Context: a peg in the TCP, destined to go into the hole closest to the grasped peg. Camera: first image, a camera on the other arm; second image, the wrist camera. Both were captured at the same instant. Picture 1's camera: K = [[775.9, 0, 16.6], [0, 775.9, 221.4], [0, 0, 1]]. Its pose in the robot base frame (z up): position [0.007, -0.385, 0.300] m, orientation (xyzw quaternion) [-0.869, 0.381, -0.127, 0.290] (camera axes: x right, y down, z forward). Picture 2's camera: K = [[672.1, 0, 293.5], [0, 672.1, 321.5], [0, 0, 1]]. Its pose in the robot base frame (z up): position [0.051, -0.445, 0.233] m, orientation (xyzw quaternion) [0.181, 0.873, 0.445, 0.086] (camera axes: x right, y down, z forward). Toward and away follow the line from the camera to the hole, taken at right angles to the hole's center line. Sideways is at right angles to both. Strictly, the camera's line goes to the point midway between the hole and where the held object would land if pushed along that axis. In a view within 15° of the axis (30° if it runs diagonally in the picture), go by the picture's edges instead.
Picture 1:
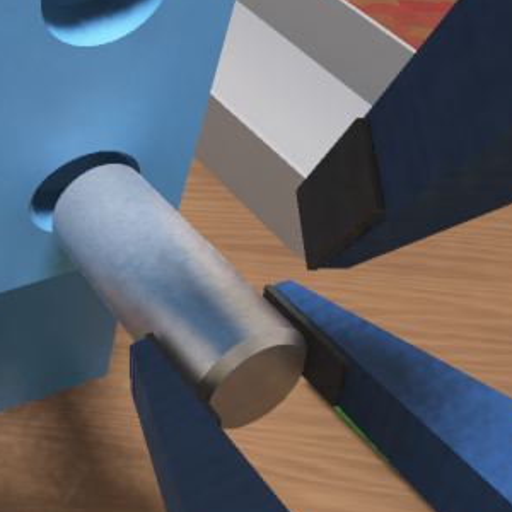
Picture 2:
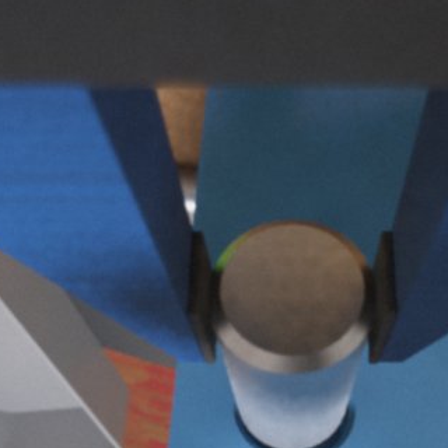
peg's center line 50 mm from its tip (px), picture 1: (221, 348)
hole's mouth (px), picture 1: (85, 193)
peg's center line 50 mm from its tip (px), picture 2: (292, 315)
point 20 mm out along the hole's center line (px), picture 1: (119, 259)
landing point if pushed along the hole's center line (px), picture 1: (88, 192)
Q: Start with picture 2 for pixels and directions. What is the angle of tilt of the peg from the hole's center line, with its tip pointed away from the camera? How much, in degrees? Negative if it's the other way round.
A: 15
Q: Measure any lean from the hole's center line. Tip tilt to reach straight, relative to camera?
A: 15° toward the camera.
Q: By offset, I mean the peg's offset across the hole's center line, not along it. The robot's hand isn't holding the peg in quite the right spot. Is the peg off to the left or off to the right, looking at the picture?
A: It's off to the left.
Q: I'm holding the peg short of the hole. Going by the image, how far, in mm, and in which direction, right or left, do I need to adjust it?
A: 0.9 mm, right
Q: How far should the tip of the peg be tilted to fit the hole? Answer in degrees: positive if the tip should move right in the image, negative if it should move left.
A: -2°
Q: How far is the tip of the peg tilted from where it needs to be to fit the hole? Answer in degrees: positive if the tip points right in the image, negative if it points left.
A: +2°
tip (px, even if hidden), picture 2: (292, 397)
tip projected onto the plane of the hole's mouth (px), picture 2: (290, 406)
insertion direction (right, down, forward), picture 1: [-0.33, -0.75, 0.57]
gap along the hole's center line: 0.39 cm
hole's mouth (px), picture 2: (294, 406)
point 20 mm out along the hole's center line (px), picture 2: (303, 359)
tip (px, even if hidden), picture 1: (95, 204)
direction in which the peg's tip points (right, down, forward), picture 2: [0.00, 0.36, 0.93]
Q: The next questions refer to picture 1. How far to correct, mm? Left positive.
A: 0.8 mm
